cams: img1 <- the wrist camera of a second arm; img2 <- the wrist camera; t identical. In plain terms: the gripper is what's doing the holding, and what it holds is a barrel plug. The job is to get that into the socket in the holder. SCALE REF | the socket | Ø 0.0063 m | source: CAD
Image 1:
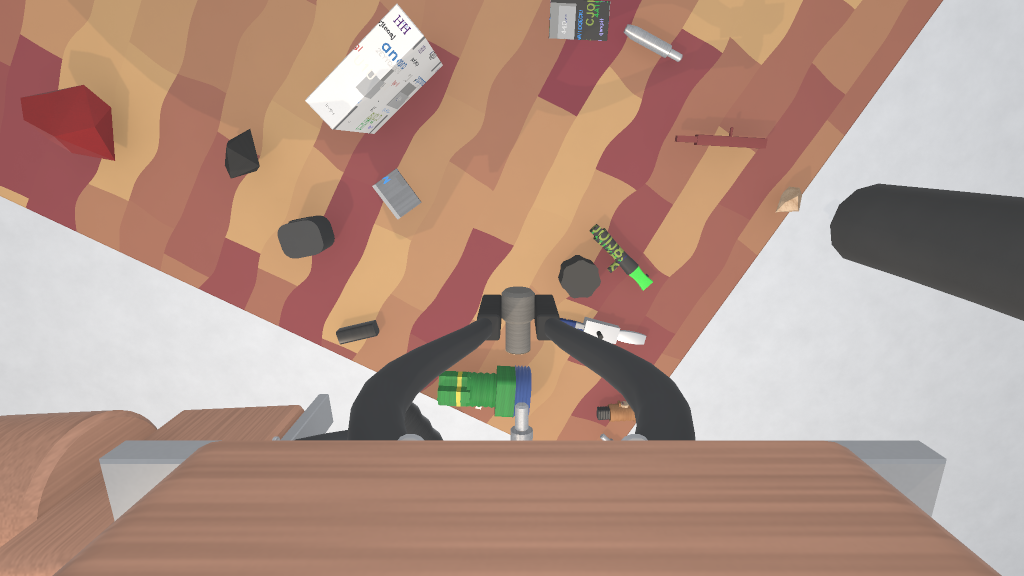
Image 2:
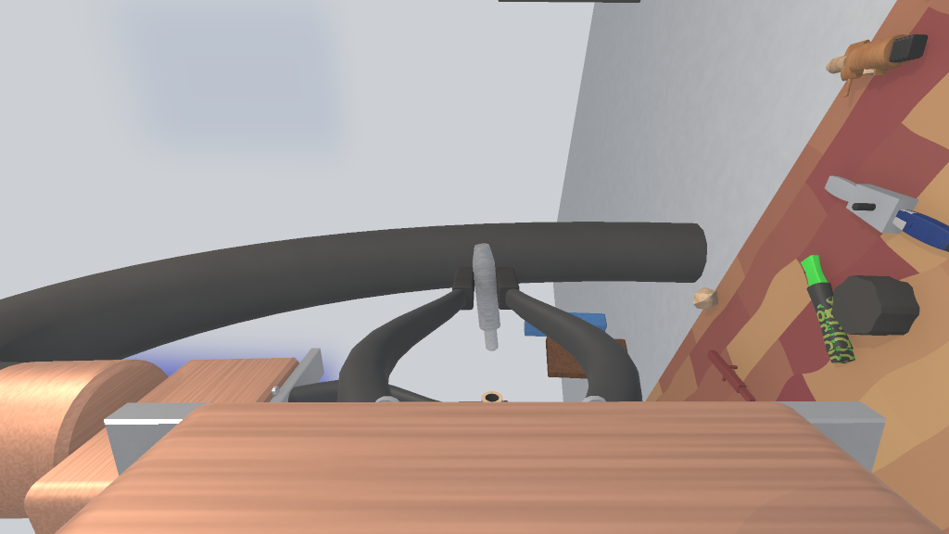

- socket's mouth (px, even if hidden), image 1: (517, 349)
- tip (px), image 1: (521, 404)
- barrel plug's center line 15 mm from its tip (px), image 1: (521, 438)
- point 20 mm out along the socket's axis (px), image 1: (517, 395)
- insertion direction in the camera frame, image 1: [0.00, -0.96, -0.27]
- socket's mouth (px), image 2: (492, 397)
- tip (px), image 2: (492, 348)
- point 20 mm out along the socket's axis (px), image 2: (492, 358)
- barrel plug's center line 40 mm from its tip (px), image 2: (483, 261)
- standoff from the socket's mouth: 23.8 mm
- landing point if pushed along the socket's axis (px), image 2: (492, 395)
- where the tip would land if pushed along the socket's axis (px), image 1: (522, 349)
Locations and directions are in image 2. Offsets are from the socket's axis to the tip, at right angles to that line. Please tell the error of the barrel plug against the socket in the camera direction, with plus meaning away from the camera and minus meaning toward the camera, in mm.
+1.6 mm
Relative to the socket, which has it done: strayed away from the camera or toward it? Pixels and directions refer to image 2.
away
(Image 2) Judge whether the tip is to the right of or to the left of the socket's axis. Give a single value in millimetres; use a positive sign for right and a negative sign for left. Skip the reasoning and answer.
0.0
